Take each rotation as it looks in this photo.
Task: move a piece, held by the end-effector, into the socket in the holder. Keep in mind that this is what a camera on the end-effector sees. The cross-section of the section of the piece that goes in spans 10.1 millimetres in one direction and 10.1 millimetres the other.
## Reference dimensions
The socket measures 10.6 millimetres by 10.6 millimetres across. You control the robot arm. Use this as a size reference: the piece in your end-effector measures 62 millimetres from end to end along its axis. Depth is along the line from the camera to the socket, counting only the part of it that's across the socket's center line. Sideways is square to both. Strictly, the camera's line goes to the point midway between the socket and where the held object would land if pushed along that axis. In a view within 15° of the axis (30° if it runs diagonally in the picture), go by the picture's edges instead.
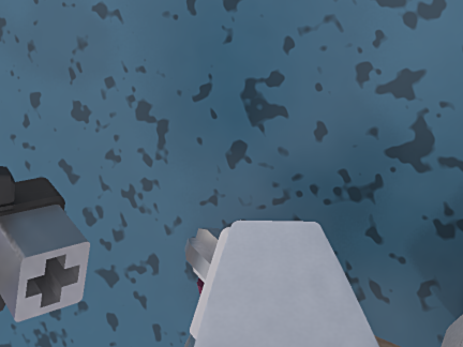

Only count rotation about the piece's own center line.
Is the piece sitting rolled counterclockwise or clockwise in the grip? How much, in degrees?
20° clockwise
